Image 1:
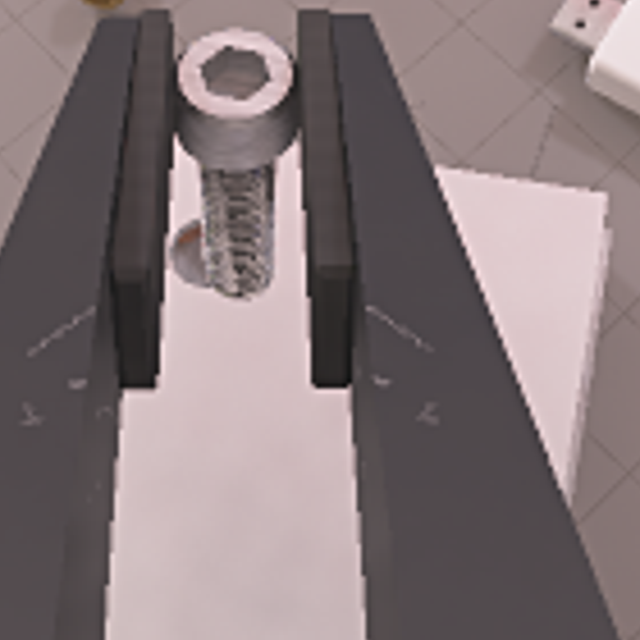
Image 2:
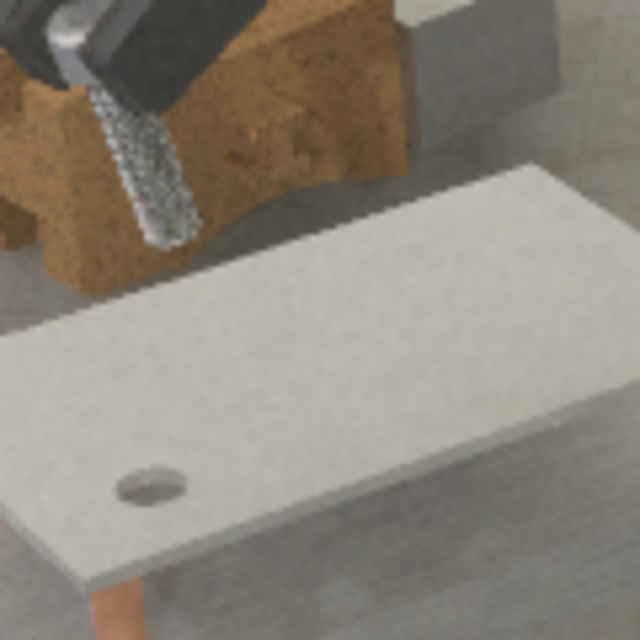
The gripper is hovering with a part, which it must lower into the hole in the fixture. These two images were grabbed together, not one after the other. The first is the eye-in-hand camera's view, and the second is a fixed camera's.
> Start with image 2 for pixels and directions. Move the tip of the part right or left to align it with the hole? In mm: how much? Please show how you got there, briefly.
Tip at (174, 231), hole at (152, 486)
Gap along the axis ≈ 22.6 mm
Pushed straight in, it lands at (197, 428)
Its miss has a component of 51.7 px right
Scale that way ≈ 9.96 px/mm
Offset = 51.7 / 9.96 = 5.2 mm
Answer: left, 5.2 mm
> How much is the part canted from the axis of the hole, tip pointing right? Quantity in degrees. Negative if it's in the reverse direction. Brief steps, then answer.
Tip at (174, 231)
20 mm back along its center line: (109, 65)
If it were straight, that would be at (154, 49)
The difference has a component of 45.7 px left
At about 10.28 px/mm, that's 45.7 / 10.28 = 4.4 mm
Its rear end leans asin(4.4 / 20) = 13° that way, so its tip points right
Answer: +13
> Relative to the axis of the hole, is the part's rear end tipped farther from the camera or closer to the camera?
closer
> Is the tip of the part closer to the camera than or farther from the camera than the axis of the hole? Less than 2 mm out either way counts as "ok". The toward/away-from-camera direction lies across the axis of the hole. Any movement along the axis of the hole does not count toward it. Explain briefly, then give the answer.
Image 2: tip at (174, 231), hole at (152, 486)
Image 1: tip at (240, 272), hole at (206, 251)
Let g be the gap along the axis, d the offset away from image 2's camera, and s the offset to the right in image 2
s ≈ 5.2 mm
In image 2 it looks 24.9 mm out along the axis: 0.87 g + 0.49 d = 24.9
In image 1 it looks -2.5 mm out along the axis: 0.37 g - 0.75 d - 0.55 s = -2.5
Solving: g = 22.6 mm, d = 10.7 mm
Answer: farther
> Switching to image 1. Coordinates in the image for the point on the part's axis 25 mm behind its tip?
(235, 83)
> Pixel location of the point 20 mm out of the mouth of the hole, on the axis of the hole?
(181, 172)
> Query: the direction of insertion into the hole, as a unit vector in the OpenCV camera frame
[0.07, 0.47, 0.88]
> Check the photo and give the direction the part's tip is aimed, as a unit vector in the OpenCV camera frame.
[0.00, 0.66, 0.76]
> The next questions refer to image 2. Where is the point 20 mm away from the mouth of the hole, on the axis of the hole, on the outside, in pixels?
(130, 309)
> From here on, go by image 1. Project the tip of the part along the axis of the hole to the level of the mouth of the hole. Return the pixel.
(262, 350)
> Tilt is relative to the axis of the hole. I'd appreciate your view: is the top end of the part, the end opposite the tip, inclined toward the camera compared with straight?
No
